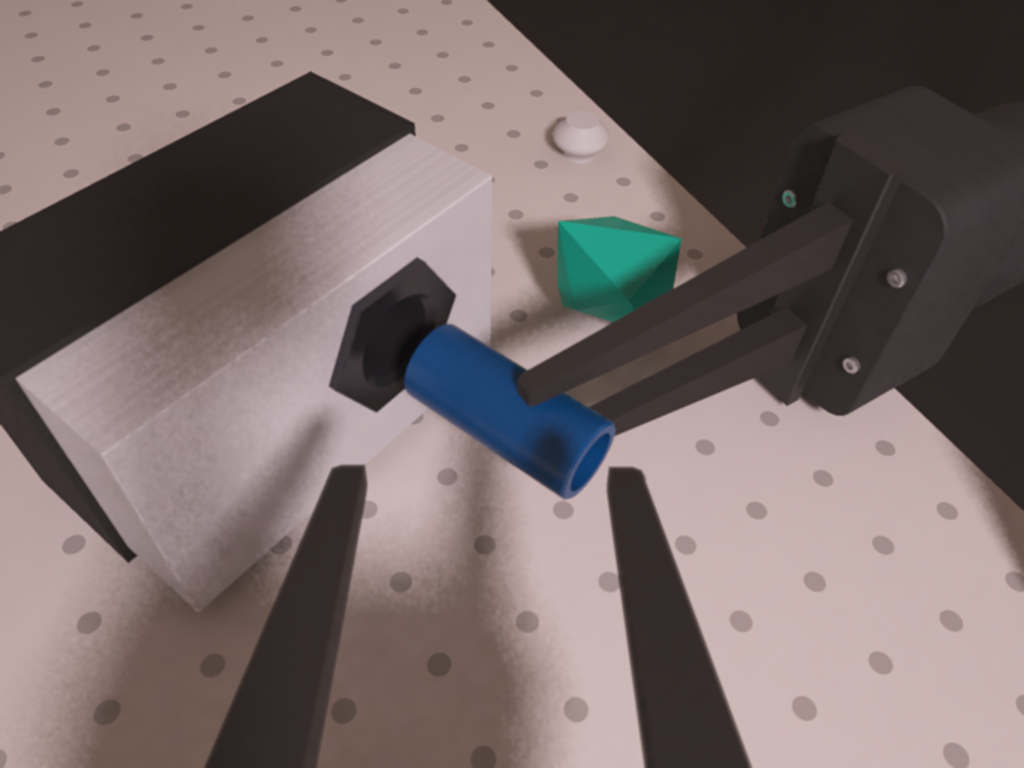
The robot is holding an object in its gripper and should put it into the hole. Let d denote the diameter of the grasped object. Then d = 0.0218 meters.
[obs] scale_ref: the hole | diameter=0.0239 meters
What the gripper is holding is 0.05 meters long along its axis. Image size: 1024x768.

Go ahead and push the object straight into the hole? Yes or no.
Yes. It's lined up and straight, so guide it straight in.
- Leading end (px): (433, 360)
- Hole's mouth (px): (400, 341)
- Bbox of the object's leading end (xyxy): [404, 323, 460, 397]
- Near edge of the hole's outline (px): (379, 327)
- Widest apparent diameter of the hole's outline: 90 px
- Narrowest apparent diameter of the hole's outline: 46 px
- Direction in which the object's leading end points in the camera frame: [-0.78, -0.49, 0.38]
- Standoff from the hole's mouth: 11 mm
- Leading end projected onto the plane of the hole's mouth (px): (402, 340)
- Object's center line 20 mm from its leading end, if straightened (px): (493, 399)
